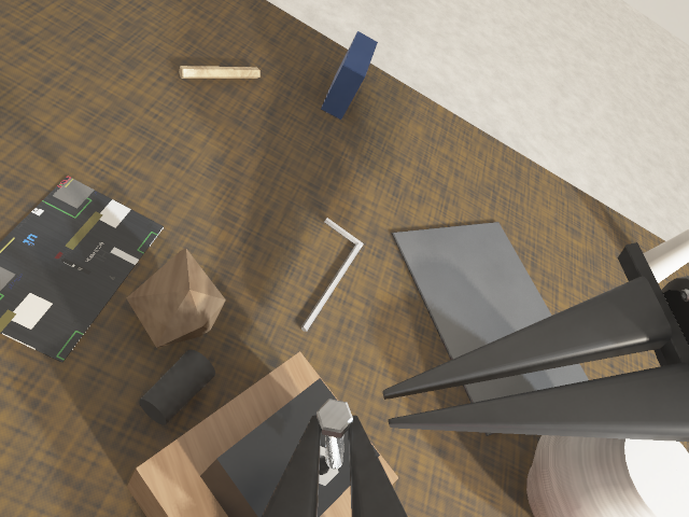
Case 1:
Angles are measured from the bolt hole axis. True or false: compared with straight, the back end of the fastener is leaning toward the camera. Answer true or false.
true
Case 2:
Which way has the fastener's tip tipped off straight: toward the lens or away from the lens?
Away from the lens, by 17°.
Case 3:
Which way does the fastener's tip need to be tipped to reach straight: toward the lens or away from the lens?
Toward the lens, by 17°.
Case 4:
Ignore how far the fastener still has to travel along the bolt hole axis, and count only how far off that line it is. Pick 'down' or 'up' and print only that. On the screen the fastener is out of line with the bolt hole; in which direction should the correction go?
up
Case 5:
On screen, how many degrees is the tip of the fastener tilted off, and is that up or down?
16°, down
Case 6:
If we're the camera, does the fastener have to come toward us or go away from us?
toward us
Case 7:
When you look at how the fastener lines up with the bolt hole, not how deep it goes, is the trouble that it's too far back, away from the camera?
Yes
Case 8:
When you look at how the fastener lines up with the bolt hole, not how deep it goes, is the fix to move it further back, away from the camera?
No
